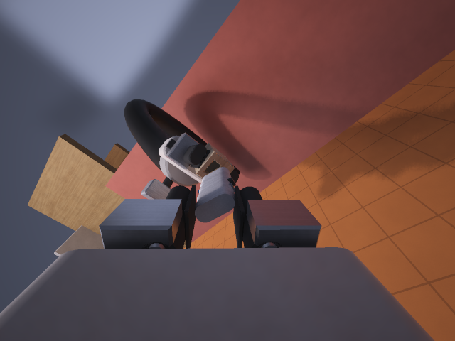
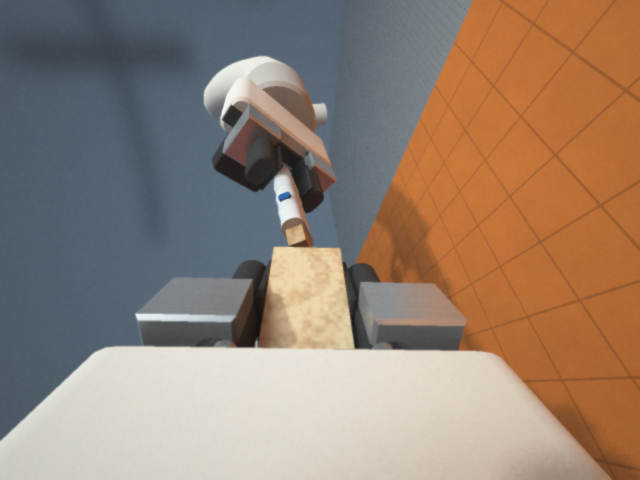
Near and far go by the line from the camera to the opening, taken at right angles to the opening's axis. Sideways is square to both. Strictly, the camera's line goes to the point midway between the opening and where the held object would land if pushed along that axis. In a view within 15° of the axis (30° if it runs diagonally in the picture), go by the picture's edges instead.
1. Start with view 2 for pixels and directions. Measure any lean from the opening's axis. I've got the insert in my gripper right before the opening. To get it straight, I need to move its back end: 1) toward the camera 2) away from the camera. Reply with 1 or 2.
2

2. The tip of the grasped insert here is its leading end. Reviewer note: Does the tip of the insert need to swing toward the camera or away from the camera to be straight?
The tip needs to swing 3° toward the camera.

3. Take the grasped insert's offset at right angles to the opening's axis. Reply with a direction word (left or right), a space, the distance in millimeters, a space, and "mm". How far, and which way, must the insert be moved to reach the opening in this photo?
left 1.8 mm

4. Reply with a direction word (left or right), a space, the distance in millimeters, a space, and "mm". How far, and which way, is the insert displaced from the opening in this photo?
right 1.8 mm

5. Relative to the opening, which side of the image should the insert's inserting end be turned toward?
Left
